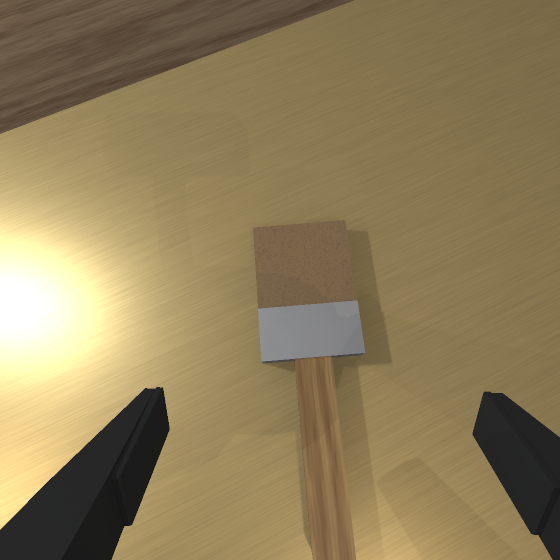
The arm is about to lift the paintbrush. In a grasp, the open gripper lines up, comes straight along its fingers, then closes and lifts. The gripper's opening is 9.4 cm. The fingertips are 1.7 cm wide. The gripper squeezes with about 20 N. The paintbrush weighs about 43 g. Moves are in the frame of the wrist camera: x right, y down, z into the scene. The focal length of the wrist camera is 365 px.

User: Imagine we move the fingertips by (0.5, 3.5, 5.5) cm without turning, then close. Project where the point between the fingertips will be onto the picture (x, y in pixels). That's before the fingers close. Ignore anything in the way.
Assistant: (318, 443)

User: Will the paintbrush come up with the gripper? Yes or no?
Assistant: Yes

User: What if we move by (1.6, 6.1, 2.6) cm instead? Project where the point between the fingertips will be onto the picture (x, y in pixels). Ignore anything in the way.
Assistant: (354, 548)

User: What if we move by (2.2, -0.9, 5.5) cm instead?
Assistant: (356, 348)

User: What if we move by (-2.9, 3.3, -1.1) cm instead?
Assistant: (217, 545)

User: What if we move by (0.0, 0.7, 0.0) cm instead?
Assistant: (320, 432)
